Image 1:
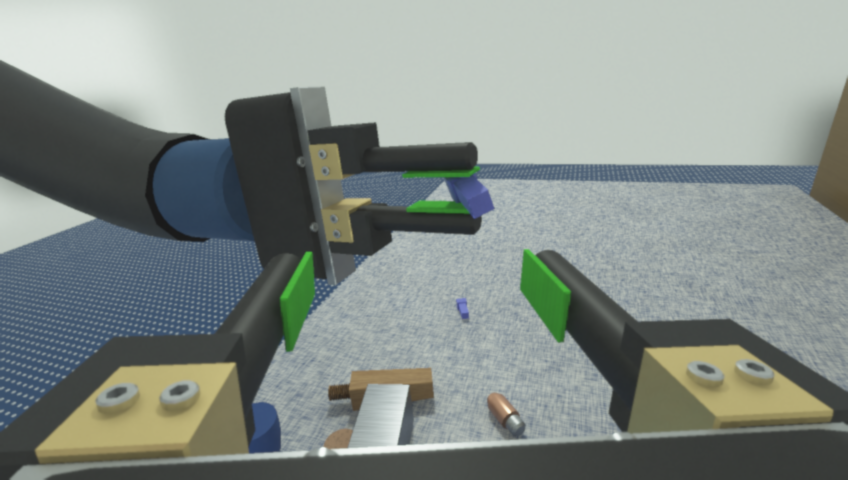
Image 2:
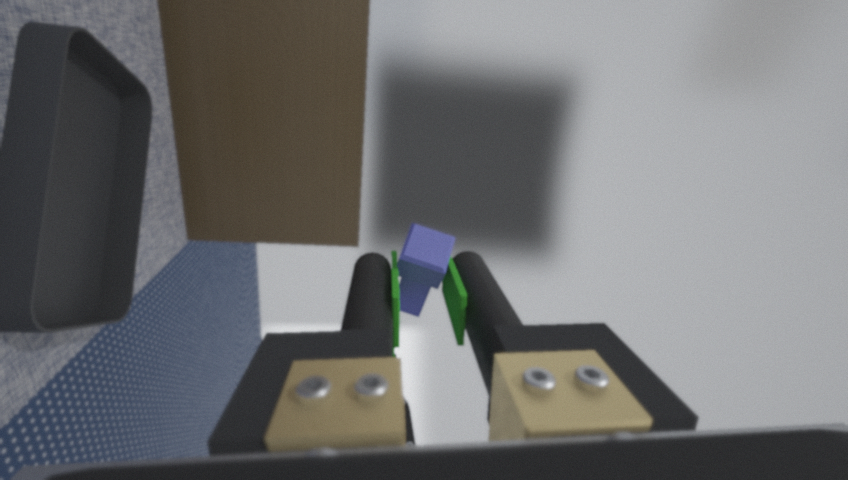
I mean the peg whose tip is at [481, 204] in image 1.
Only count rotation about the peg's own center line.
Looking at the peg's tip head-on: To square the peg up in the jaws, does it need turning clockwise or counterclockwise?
Clockwise

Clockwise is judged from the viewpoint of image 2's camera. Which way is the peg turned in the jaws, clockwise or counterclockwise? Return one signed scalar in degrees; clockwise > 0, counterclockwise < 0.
+18.4

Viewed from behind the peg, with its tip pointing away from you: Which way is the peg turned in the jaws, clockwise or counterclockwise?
Clockwise

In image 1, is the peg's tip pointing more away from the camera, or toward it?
Toward
